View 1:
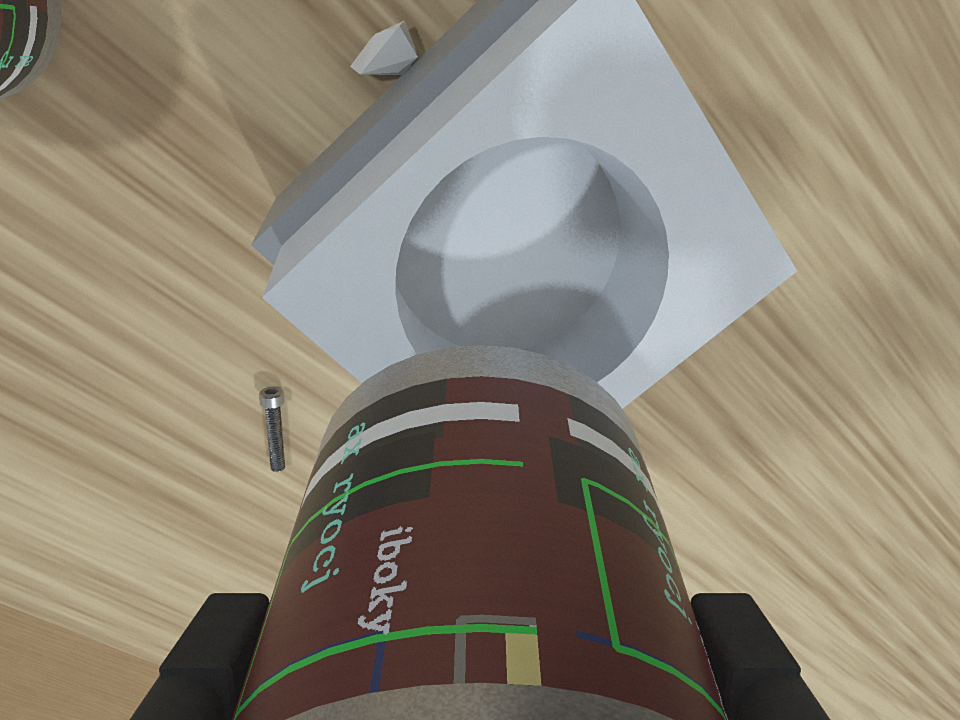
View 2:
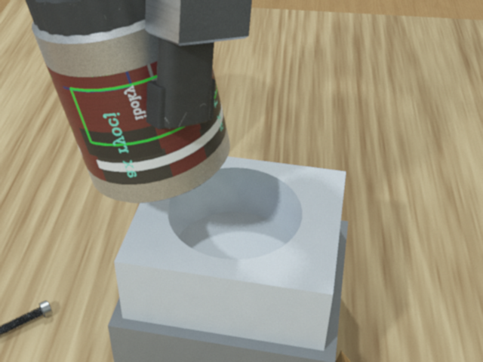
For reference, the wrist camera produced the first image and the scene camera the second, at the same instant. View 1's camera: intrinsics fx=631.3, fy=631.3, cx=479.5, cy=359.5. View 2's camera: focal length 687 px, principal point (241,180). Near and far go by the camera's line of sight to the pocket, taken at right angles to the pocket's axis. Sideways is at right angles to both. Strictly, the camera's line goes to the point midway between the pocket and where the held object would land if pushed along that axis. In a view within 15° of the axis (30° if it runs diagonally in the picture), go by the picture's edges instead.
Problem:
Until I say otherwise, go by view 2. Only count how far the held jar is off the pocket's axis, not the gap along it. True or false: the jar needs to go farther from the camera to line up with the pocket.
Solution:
True

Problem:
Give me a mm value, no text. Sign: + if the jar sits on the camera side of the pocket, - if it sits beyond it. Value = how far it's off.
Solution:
1

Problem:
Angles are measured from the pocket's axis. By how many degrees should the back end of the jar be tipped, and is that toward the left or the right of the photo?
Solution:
11°, toward the right.

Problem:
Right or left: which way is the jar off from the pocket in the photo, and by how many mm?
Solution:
Left, 33 mm

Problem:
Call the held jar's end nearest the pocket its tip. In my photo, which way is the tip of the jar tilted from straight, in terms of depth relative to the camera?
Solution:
Toward the camera

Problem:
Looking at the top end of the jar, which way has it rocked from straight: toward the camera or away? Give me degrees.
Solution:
Away from the camera, 4°

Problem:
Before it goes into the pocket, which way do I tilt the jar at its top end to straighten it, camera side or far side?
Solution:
Camera side
